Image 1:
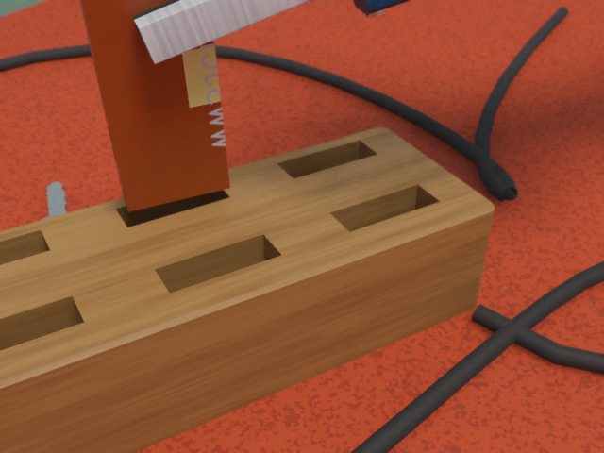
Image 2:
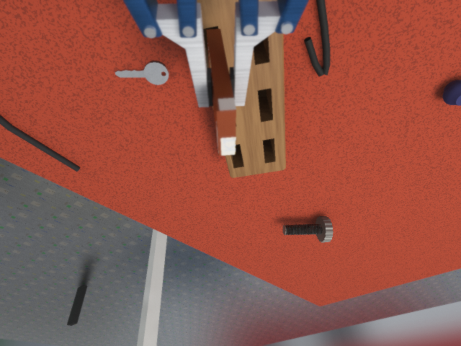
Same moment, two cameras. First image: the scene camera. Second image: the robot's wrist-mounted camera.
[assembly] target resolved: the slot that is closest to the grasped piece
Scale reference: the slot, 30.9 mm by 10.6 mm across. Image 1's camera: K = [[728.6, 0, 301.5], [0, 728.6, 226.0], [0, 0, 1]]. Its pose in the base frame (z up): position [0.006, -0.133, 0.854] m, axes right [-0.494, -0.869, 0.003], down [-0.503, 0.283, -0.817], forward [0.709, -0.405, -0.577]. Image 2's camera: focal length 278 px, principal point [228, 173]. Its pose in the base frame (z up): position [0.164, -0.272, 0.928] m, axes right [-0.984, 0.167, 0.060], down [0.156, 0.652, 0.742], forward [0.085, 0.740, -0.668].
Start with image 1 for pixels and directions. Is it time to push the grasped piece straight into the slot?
Not yet. Tilt the grasped piece's rear end 2.3 deg right and 2.9 deg away from the camera, pivoting on its tip. Roll it 8.9 deg counterclockwise, as seen from its rear end. Shift the grasped piece 1 mm left. Then push it straight in.
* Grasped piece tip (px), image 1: [176, 191]
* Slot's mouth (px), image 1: [173, 203]
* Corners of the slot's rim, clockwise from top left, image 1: [115, 208], [215, 180], [230, 197], [127, 227]
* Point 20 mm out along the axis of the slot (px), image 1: [166, 141]
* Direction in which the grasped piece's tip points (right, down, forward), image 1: [0.03, 0.78, 0.62]
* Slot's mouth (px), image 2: [214, 51]
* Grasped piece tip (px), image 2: [214, 51]
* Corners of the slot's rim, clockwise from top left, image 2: [201, 29], [218, 25], [226, 70], [211, 73]
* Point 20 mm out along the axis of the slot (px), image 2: [215, 65]
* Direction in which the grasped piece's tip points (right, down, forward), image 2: [-0.10, -0.77, 0.63]
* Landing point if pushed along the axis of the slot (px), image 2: [214, 49]
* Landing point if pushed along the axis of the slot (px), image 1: [177, 201]
